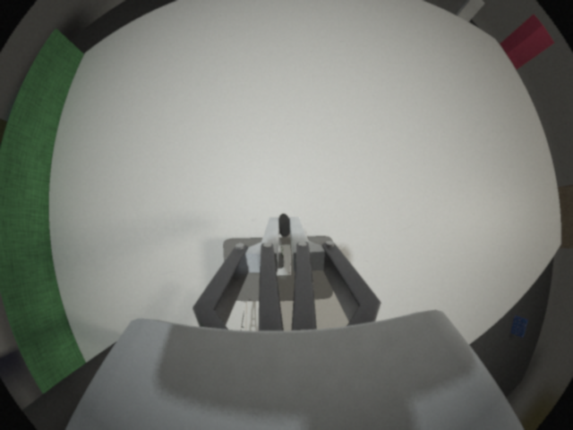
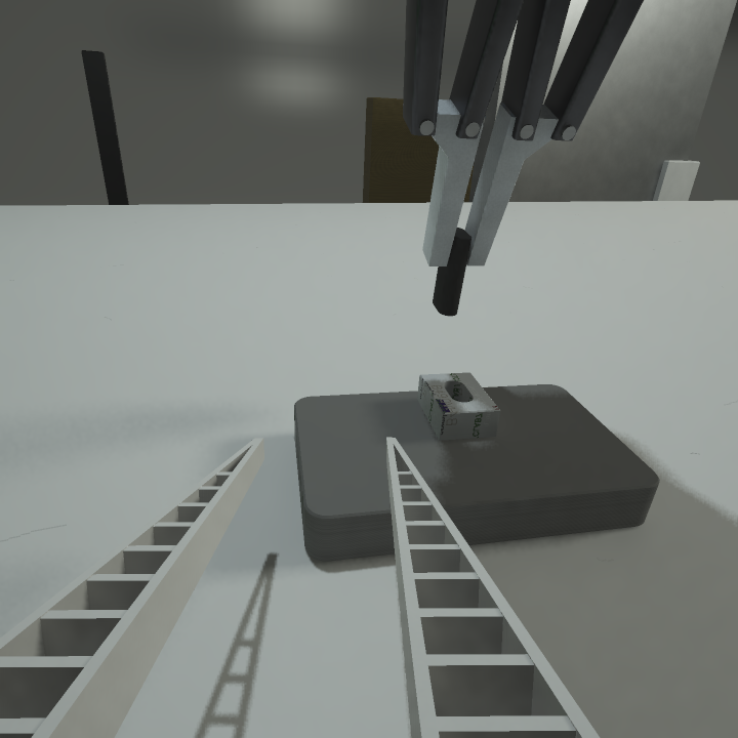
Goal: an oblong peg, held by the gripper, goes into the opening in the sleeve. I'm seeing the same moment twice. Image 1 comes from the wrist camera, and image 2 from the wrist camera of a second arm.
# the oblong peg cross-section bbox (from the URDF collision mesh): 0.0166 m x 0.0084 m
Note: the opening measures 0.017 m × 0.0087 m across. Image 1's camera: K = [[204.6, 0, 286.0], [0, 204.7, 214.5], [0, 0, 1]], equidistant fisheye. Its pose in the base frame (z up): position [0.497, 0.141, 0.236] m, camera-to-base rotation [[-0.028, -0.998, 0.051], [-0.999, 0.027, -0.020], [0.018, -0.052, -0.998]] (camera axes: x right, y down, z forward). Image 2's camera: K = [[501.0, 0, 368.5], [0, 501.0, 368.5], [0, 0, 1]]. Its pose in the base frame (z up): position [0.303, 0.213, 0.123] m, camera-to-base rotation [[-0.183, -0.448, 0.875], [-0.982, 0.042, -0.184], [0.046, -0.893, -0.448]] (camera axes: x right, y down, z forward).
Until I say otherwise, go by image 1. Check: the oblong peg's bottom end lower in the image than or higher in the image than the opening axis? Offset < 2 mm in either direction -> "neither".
Higher
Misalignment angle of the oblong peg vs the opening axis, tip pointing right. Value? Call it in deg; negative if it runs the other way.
-1
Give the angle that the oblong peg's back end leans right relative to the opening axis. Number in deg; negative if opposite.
1
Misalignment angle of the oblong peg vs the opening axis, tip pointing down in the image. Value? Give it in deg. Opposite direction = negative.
-6
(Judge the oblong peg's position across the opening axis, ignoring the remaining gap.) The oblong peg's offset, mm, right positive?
3.9 mm
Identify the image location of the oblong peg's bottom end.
(283, 222)
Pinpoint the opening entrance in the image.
(279, 260)
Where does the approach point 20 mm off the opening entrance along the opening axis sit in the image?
(279, 264)
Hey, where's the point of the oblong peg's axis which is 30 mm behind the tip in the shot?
(284, 225)
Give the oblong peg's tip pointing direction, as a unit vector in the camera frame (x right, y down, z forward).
[-0.04, -0.05, 1.00]
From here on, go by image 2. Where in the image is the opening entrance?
(457, 391)
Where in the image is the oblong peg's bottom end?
(444, 307)
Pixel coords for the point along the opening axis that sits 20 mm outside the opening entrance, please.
(464, 343)
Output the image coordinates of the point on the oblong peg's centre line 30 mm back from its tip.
(456, 240)
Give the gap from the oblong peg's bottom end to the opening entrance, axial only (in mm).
20.0 mm
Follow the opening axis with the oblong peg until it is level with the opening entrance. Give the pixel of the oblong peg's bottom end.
(439, 349)
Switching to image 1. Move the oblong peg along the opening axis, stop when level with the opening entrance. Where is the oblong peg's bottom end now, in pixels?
(283, 222)
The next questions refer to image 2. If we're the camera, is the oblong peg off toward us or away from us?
away from us
